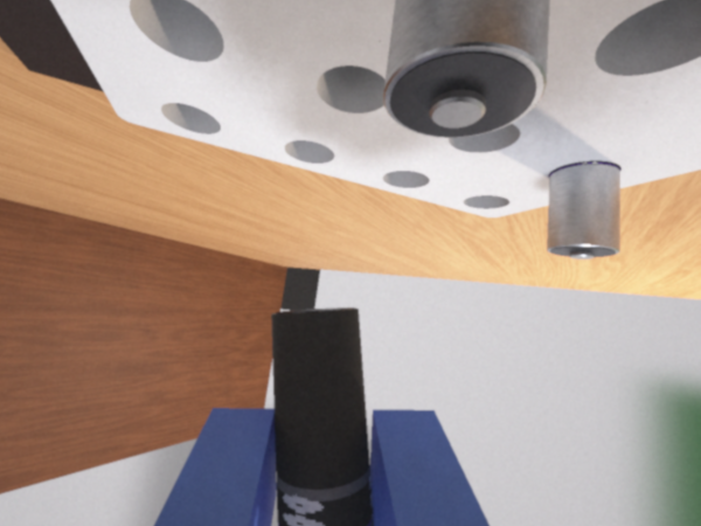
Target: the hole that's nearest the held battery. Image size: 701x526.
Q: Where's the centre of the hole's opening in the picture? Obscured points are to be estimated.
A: (353, 92)

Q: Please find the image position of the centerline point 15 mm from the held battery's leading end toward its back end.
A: (320, 406)

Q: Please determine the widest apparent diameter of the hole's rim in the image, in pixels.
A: 75

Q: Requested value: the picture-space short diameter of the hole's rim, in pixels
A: 47

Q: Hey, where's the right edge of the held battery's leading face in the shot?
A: (358, 307)

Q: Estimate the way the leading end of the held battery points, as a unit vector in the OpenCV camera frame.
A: [-0.06, -0.98, 0.16]

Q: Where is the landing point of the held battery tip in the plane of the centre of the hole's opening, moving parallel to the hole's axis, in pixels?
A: (349, 76)

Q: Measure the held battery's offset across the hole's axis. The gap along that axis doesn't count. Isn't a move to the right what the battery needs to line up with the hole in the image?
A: Yes

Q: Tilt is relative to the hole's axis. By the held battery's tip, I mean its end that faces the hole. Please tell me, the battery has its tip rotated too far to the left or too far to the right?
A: Too far to the left.

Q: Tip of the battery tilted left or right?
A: Left

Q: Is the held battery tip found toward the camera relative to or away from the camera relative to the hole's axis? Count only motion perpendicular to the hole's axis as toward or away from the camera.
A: toward
